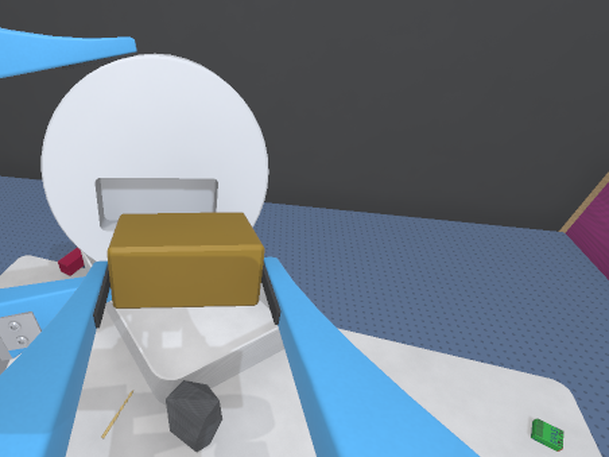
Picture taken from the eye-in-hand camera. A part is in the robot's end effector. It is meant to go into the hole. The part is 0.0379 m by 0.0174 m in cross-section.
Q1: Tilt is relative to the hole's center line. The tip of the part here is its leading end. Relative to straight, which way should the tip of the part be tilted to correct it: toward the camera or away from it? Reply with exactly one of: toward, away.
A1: toward

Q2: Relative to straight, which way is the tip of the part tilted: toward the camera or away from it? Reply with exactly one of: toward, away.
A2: away

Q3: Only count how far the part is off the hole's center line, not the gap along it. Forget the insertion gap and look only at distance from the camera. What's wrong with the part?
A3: Too far from the camera.

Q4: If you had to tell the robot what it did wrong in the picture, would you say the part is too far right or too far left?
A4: I'd say it's too far right.

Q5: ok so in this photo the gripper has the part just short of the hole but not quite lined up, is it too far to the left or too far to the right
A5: too far to the right

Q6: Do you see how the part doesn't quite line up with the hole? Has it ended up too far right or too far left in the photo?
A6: It's ended up too far right.
